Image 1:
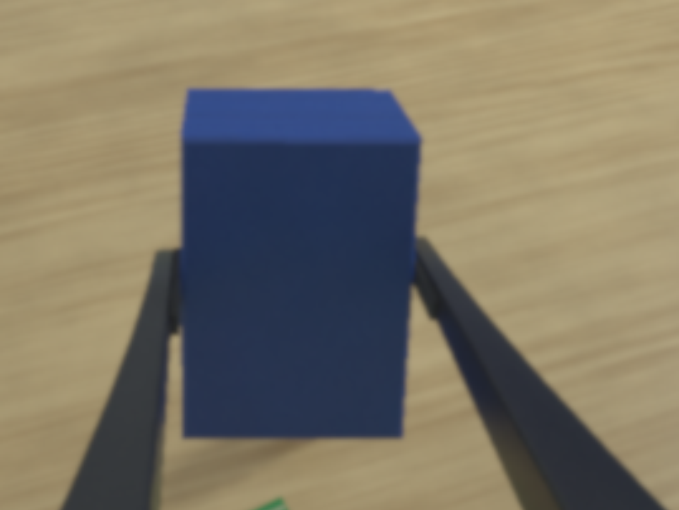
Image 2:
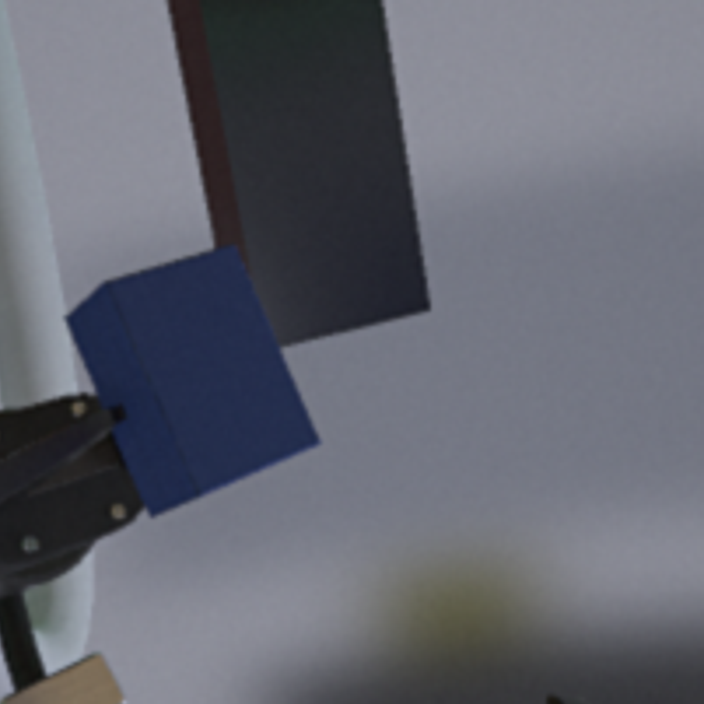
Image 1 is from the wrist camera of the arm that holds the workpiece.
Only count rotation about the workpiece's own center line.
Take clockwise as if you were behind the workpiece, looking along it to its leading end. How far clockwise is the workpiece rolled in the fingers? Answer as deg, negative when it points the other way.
3

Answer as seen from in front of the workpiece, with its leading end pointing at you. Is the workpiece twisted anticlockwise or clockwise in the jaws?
Anticlockwise

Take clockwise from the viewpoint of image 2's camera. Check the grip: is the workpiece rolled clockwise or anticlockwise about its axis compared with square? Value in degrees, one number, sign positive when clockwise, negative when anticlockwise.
-3

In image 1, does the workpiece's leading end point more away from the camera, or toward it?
Away
